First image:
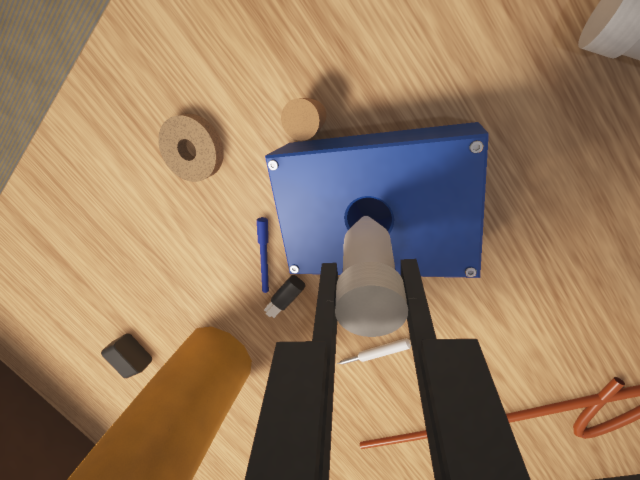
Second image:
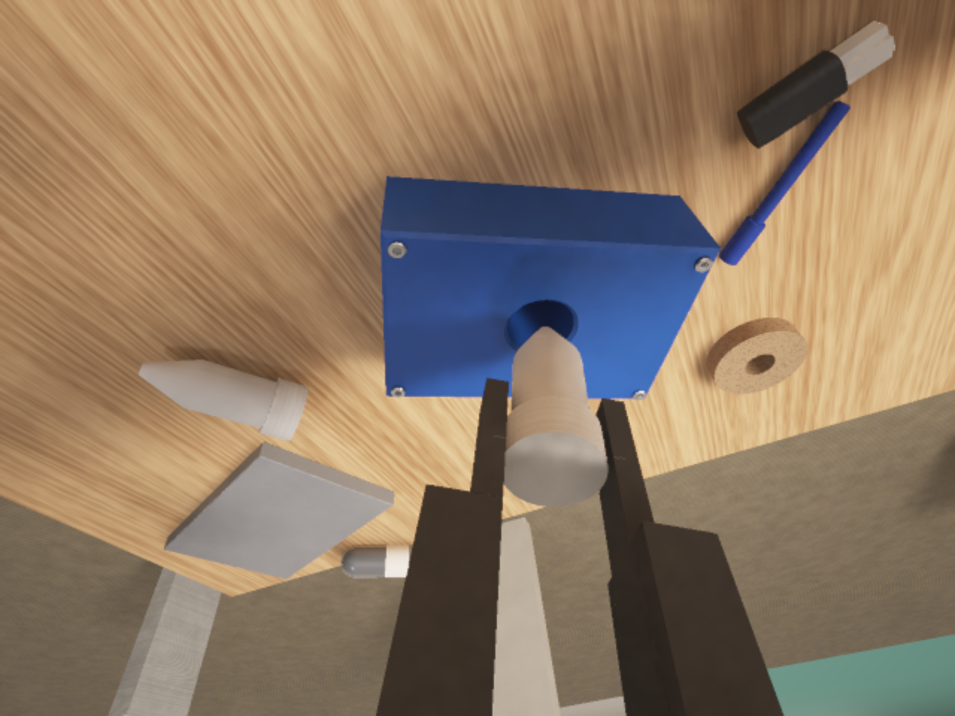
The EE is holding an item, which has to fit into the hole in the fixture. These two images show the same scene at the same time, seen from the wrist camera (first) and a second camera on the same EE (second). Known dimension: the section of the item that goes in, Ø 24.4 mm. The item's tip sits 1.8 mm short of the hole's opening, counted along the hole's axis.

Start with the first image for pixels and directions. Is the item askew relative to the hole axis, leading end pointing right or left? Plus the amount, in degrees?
Left, 13 deg
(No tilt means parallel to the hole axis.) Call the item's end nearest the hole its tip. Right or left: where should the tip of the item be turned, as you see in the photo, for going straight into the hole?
right
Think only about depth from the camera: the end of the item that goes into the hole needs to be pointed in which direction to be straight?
Away from the camera
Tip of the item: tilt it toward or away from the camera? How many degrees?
Away, 4°
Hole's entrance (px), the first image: (368, 219)
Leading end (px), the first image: (365, 220)
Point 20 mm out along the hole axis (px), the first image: (362, 234)
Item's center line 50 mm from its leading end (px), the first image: (369, 276)
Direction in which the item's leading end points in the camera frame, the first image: [0.08, -0.56, 0.82]
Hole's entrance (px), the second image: (541, 329)
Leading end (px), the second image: (545, 333)
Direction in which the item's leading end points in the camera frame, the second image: [0.08, -0.56, 0.82]
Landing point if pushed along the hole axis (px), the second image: (544, 330)
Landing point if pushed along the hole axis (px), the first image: (366, 219)
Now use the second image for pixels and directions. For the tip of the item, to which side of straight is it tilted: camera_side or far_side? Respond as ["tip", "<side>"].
["tip", "far_side"]
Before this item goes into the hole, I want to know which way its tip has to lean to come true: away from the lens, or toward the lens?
Toward the lens
